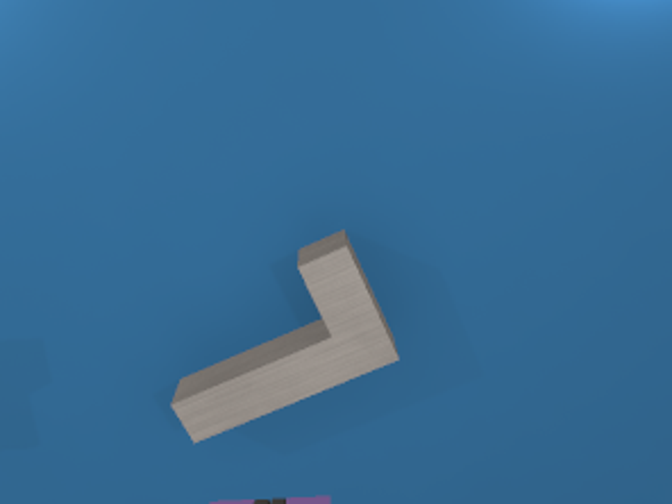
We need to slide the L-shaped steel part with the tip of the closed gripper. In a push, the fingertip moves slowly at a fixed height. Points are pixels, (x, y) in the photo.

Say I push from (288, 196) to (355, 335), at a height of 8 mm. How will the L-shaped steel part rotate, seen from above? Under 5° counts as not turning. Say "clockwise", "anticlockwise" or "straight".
clockwise
